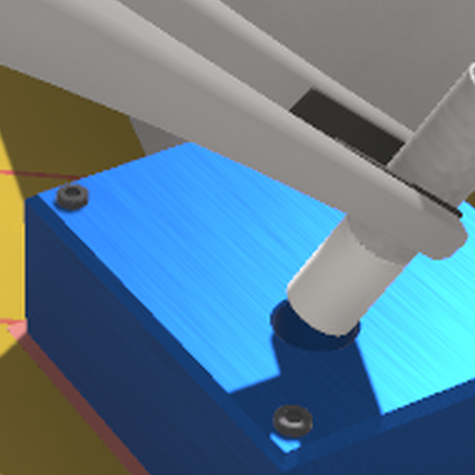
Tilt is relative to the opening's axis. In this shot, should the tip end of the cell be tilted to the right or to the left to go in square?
It should be tilted to the right.

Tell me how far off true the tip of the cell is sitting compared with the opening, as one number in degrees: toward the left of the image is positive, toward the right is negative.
28°

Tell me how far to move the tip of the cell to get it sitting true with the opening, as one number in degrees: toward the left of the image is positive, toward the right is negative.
-28°
